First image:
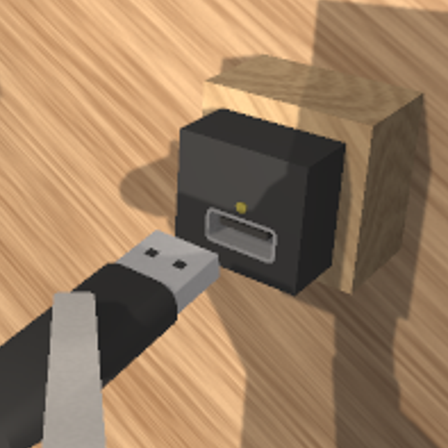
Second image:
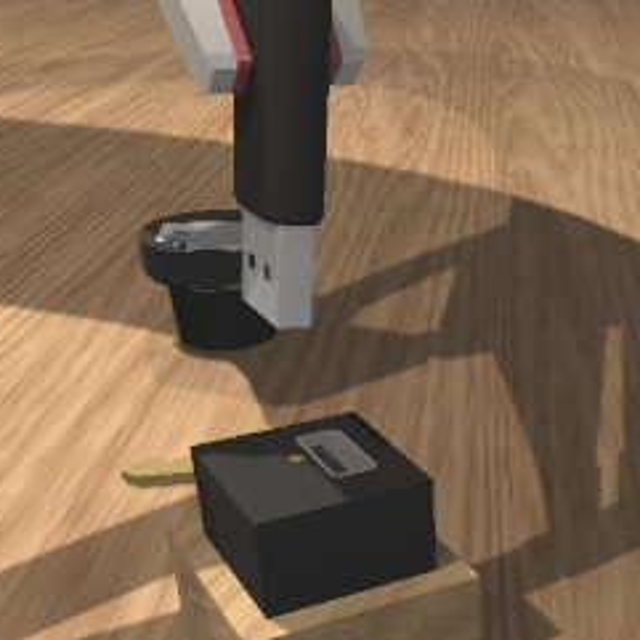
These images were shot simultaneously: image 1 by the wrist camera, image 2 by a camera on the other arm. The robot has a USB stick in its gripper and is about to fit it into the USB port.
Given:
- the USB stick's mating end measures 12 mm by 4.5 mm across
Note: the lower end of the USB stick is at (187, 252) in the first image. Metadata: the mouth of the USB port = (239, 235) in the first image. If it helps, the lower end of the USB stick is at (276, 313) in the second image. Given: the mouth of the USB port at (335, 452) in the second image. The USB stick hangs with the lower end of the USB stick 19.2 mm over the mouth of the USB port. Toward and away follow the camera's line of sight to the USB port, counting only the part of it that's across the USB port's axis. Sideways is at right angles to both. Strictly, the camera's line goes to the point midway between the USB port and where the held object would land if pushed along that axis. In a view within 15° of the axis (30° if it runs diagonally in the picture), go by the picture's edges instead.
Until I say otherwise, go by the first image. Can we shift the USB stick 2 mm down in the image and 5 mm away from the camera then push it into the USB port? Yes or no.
No. Swing the USB stick's tail end 5° up in the image and 6° towards the camera, pivoting on its tip. Then make that move, and guide it straight in.
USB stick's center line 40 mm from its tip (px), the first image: (10, 401)
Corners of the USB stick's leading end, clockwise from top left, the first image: (156, 228), (219, 253), (220, 277), (157, 251)
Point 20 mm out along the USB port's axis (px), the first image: (173, 280)
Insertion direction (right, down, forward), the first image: [0.65, -0.27, 0.71]
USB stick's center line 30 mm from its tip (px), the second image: (281, 39)
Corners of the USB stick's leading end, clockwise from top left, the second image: (241, 299), (276, 299), (312, 328), (276, 329)
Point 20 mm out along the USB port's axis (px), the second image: (322, 304)
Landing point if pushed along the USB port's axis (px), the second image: (292, 456)
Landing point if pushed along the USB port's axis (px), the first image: (251, 210)
